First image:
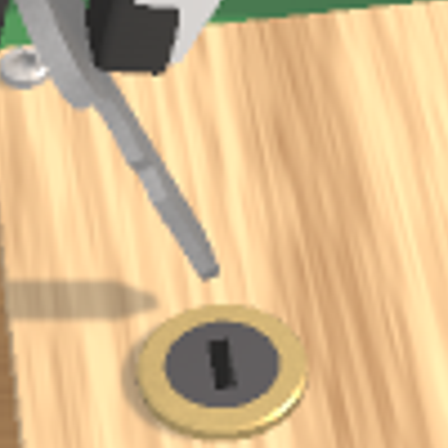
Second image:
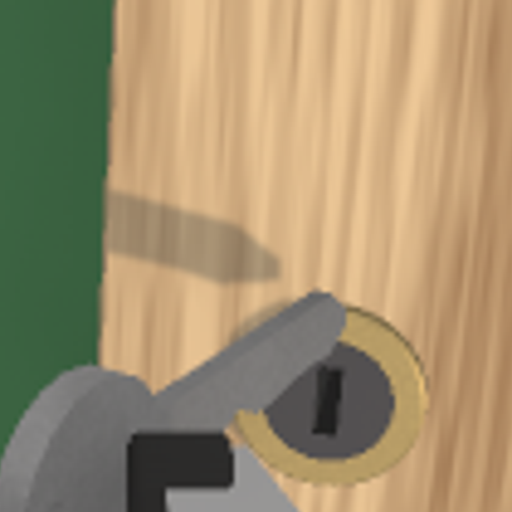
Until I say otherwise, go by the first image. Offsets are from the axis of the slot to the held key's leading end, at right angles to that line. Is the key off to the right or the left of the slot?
It's off to the left.
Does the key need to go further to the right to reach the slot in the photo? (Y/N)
Y
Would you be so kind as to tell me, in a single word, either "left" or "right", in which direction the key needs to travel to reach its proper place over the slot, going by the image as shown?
right
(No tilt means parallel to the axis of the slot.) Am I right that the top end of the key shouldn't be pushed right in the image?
No
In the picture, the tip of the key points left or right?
right
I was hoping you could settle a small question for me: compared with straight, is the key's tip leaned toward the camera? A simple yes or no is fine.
No
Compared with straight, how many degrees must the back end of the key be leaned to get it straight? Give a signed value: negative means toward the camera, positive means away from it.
+2°
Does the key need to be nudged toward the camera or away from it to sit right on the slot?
Toward it
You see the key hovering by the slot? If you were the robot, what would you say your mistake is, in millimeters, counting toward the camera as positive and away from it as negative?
-10.5 mm
